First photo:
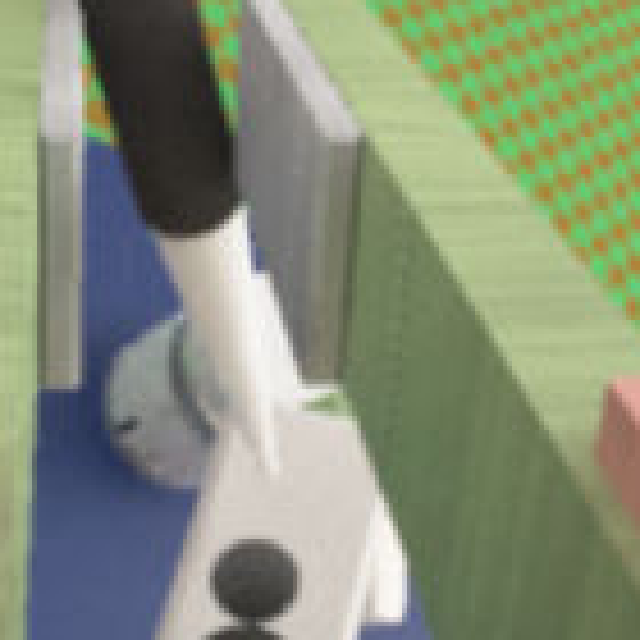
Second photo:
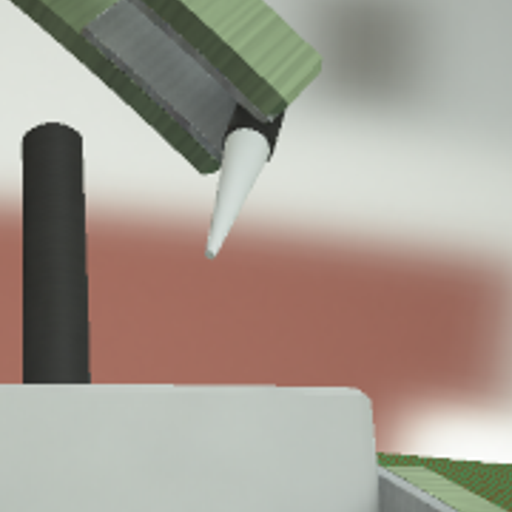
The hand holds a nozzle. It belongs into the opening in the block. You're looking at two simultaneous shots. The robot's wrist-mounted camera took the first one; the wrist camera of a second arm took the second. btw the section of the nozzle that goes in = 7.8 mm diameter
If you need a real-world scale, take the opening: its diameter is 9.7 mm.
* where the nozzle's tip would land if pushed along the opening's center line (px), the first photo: [246, 538]
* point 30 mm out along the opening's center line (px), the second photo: [179, 210]
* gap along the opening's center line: 23.9 mm
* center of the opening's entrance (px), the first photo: [255, 580]
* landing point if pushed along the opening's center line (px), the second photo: [222, 413]
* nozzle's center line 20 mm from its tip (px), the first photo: [224, 314]
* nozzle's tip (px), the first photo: [268, 474]

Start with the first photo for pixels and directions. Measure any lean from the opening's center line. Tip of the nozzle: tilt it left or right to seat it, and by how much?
Left by 14°

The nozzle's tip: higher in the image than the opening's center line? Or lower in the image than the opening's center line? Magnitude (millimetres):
higher, 4.9 mm

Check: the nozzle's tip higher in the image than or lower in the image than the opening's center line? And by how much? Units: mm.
higher, 4.9 mm

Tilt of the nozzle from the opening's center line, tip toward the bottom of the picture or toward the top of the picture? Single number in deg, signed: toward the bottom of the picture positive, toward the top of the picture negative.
28
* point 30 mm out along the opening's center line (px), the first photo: [286, 505]
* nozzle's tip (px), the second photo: [210, 255]
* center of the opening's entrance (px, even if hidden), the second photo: [193, 409]
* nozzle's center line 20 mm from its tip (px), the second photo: [235, 182]
